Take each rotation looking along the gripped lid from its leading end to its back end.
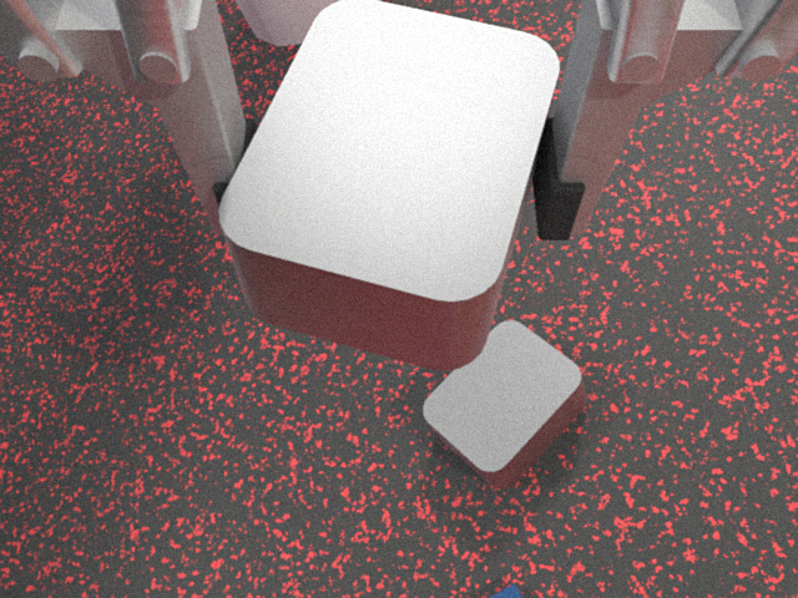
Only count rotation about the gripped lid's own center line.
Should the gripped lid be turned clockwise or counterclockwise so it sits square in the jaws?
Clockwise
